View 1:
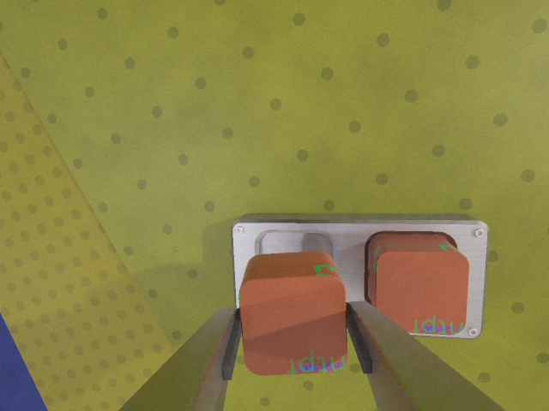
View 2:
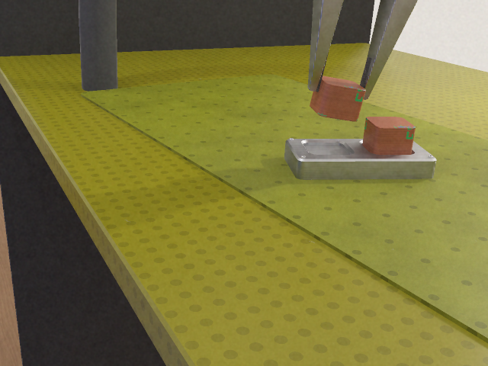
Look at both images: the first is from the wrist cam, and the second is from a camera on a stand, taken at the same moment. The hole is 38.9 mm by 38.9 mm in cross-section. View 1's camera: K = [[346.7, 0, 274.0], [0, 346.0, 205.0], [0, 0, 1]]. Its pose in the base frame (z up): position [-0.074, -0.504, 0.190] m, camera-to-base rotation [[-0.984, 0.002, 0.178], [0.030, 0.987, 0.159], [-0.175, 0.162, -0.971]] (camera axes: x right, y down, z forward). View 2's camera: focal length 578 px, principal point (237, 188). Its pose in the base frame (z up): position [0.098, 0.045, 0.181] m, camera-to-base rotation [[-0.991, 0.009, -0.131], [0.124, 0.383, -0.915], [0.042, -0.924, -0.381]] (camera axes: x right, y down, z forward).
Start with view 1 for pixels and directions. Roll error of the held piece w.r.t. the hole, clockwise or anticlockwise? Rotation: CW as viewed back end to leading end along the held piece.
Anticlockwise
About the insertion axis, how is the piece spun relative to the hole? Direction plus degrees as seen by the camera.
CCW 2°
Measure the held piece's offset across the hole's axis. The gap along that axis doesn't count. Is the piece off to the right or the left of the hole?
It's off to the right.
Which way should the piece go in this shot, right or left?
It should go left.
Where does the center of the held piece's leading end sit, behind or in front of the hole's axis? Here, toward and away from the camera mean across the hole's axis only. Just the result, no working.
In front
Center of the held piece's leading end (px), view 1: (291, 293)
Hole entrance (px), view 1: (295, 269)
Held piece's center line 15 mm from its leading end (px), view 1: (292, 309)
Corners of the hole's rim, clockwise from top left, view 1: (257, 233), (333, 234), (333, 306), (260, 303)
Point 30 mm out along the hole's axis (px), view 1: (287, 293)
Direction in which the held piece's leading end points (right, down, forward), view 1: [0.02, -0.17, 0.99]
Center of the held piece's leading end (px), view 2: (332, 113)
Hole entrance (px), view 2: (327, 147)
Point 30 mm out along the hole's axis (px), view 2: (330, 115)
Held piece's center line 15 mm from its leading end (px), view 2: (337, 97)
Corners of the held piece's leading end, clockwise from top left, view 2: (307, 104), (345, 110), (359, 122), (319, 116)
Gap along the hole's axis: 31.2 mm
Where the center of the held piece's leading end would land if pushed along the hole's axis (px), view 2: (329, 146)
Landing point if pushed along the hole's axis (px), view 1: (299, 268)
